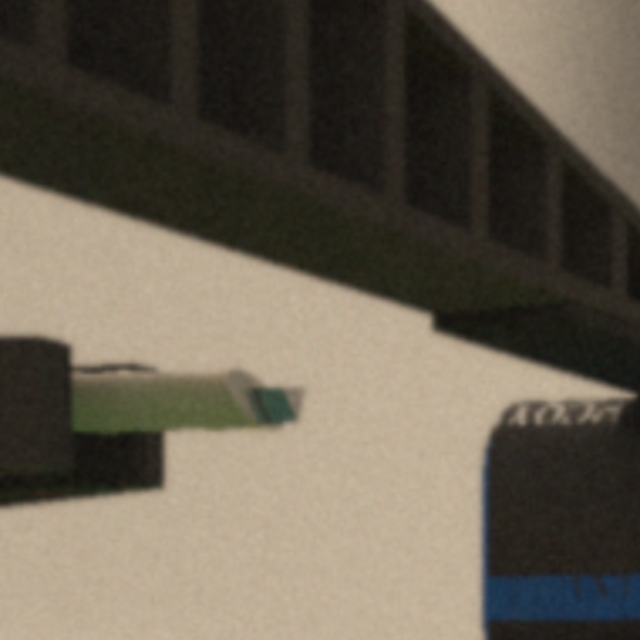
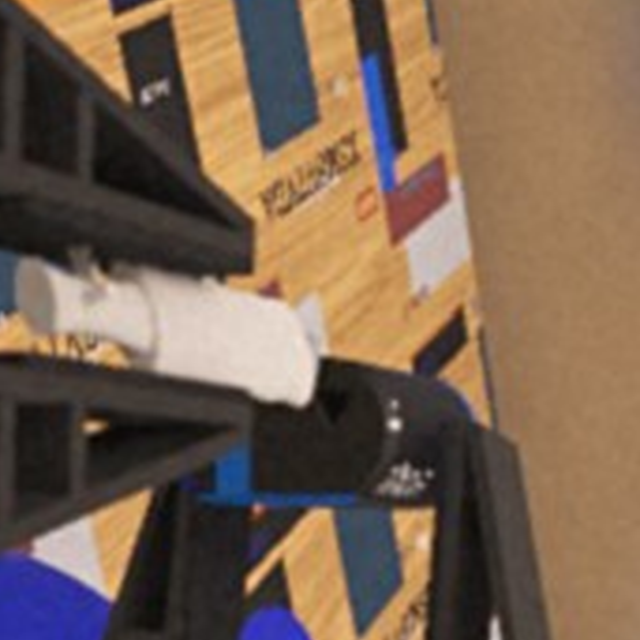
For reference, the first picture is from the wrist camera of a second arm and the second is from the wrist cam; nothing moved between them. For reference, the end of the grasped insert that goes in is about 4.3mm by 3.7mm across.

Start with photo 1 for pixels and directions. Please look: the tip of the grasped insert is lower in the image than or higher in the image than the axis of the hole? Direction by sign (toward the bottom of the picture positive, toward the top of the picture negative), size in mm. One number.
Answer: -9.5
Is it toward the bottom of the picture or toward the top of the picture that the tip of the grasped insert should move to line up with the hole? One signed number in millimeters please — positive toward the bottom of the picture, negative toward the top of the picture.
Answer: 9.5
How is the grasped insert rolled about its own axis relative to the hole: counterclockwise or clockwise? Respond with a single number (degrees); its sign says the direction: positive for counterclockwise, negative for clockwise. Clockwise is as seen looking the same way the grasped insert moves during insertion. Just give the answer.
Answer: 19
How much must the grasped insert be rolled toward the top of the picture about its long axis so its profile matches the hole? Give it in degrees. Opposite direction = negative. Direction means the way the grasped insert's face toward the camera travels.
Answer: -19
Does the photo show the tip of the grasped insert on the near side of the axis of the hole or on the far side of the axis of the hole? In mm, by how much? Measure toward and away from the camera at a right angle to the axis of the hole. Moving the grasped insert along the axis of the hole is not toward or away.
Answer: 4.2 mm to the far side
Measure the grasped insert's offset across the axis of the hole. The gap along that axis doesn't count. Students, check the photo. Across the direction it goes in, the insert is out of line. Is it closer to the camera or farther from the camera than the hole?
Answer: Farther
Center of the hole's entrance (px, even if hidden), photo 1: (531, 486)
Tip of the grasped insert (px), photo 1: (296, 399)
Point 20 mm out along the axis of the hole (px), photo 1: (349, 491)
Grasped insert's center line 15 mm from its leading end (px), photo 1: (167, 401)
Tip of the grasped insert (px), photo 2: (307, 356)
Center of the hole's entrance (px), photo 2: (331, 403)
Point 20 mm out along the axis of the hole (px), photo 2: (249, 389)
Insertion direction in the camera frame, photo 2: [0.33, -0.01, 0.94]
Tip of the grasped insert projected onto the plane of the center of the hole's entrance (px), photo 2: (416, 380)
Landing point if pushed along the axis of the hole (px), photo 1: (543, 389)
